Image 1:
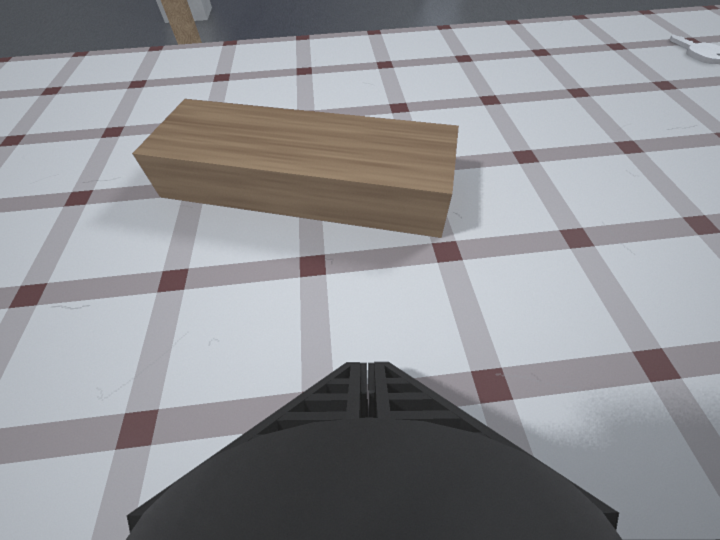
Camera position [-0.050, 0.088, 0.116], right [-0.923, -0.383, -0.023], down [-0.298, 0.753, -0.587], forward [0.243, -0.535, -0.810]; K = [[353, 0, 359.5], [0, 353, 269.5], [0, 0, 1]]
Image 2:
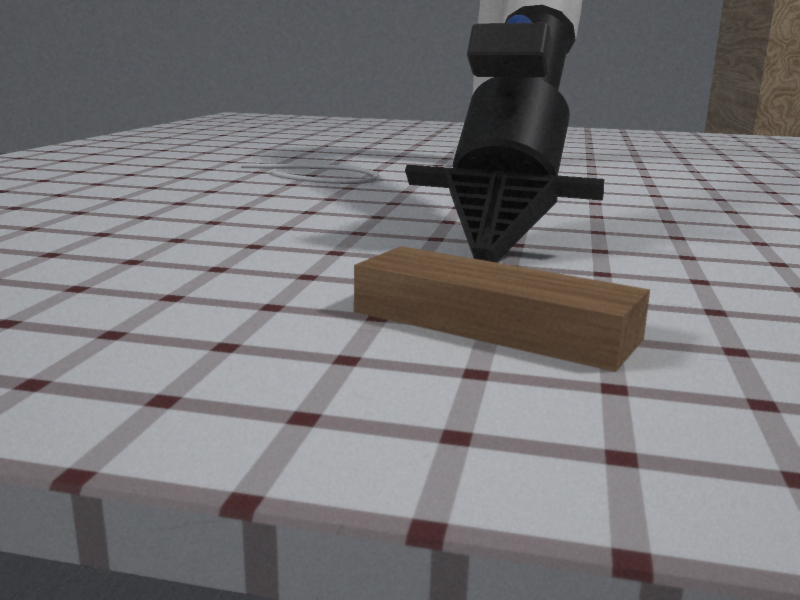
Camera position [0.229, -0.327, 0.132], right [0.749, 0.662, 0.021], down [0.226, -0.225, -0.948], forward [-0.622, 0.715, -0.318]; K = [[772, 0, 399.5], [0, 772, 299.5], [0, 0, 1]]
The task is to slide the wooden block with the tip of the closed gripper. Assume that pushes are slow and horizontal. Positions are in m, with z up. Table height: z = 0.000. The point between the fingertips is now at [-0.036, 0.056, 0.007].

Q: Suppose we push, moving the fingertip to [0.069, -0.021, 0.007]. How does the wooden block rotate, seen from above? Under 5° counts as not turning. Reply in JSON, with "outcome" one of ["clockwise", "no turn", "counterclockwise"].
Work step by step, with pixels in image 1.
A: The push goes from [367, 385] to [228, 161].
In image 1, it goes mostly up.
The center of mass is at [303, 163]. Projected to the push's height, it's at [305, 173].
The push's line passes left of the center of mass.
Pushing up, left of the center of mass, turns it clockwise.
Answer: {"outcome": "clockwise"}
